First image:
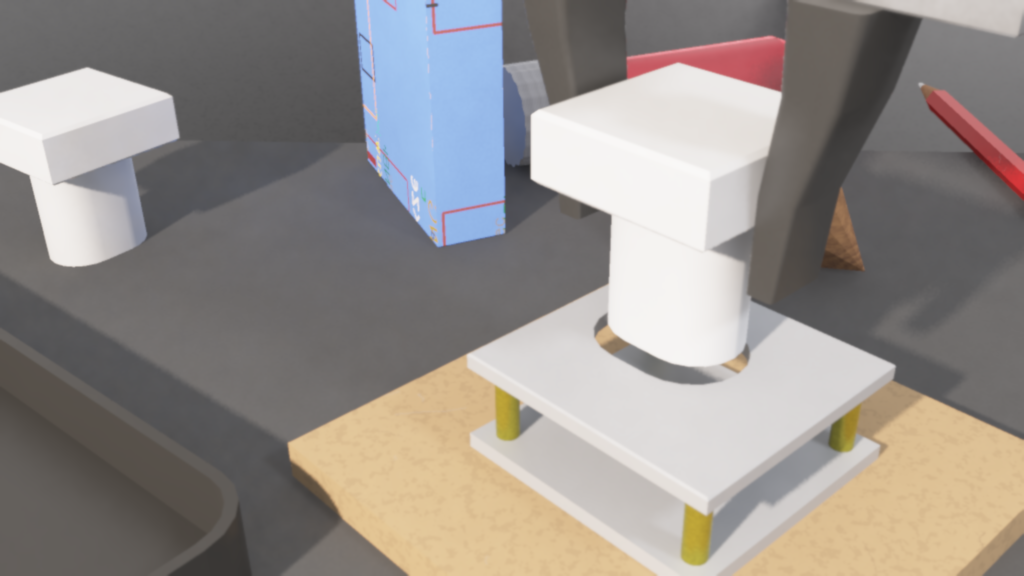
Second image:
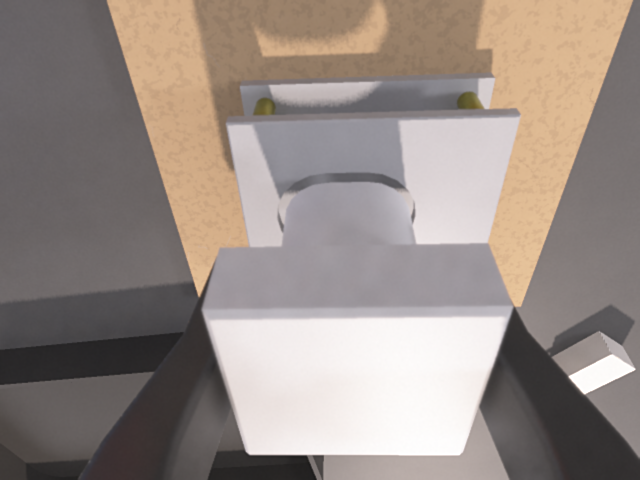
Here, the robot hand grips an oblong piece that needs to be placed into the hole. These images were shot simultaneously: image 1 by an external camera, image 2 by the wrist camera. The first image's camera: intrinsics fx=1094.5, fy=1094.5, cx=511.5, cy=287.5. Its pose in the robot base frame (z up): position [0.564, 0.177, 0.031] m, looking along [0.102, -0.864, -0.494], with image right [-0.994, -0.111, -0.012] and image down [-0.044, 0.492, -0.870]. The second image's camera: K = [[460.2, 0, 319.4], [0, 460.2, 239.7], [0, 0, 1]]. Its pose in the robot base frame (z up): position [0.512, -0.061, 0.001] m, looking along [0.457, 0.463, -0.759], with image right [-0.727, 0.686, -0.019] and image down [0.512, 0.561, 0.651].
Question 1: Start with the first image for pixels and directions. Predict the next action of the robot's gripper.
It's lined up and straight, so guide it straight in.
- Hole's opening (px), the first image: [670, 341]
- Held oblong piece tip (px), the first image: [675, 329]
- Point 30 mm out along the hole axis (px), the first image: [680, 204]
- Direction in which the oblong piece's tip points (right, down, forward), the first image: [0.01, 0.87, 0.49]
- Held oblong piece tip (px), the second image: [347, 219]
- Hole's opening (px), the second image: [345, 216]
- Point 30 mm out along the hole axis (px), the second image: [349, 314]
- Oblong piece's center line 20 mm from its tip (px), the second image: [349, 281]
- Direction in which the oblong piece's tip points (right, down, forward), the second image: [0.02, -0.65, 0.76]
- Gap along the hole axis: 2.4 mm
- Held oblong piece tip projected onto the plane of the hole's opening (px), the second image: [346, 213]
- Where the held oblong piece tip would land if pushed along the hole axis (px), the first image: [674, 339]
